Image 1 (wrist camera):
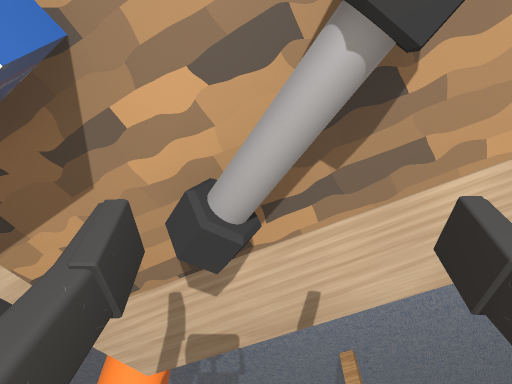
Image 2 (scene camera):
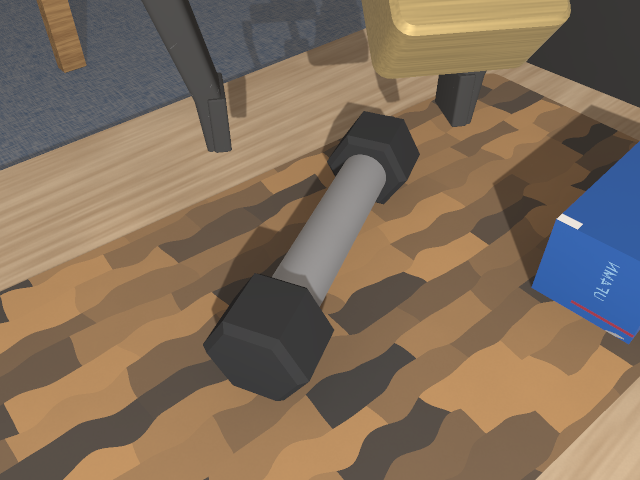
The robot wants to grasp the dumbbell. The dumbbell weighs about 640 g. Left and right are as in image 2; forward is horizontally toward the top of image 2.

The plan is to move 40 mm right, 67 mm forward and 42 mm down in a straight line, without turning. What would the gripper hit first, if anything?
Nothing
